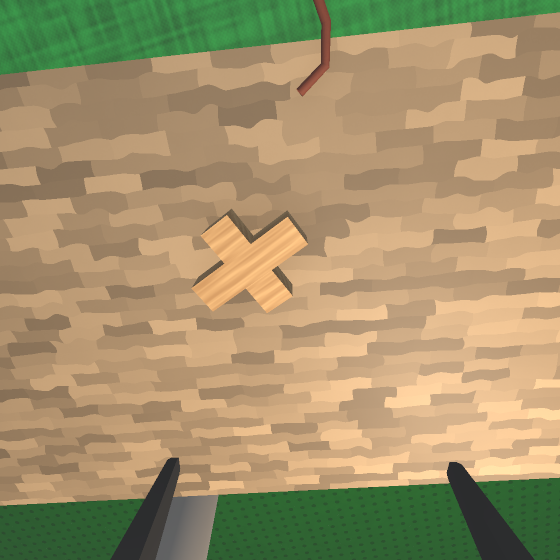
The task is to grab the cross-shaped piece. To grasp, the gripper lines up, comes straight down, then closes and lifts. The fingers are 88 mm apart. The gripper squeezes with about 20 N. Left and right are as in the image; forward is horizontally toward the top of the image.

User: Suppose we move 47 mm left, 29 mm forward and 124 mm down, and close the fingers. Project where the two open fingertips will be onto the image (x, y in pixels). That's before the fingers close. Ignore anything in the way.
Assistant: (155, 257) and (295, 259)

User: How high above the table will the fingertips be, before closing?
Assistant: 5 mm

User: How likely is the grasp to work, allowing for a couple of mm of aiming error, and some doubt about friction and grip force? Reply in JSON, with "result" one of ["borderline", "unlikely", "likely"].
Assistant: {"result": "likely"}

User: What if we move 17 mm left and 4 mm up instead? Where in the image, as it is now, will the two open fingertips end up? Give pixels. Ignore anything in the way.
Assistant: (122, 473) and (398, 478)

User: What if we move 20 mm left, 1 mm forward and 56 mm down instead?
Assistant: (170, 359) and (355, 361)

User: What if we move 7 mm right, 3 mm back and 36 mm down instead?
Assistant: (220, 396) and (428, 399)

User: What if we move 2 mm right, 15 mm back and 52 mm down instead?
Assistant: (217, 393) and (400, 396)

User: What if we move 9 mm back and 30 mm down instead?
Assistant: (202, 417) and (412, 420)

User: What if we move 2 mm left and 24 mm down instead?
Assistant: (191, 411) and (416, 414)

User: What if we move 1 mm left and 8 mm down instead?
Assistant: (183, 443) and (436, 447)
